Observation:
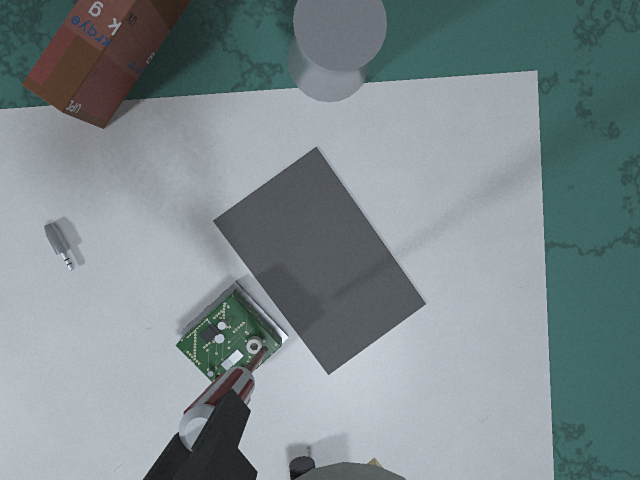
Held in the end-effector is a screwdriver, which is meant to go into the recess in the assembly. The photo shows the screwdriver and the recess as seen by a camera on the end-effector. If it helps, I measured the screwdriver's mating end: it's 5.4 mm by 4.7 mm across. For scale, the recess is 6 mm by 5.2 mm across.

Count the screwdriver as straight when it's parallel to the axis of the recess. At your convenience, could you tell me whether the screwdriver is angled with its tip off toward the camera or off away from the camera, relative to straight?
Away

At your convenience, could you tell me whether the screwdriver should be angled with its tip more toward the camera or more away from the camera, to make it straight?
Toward

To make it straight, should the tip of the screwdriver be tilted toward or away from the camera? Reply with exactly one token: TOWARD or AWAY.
TOWARD

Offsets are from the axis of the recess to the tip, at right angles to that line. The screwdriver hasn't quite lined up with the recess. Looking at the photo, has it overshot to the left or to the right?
It has overshot to the right.

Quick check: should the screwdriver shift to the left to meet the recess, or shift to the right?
It should shift to the left.

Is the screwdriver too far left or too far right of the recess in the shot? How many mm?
Right, 7 mm

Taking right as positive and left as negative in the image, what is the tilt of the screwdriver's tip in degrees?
7.5°
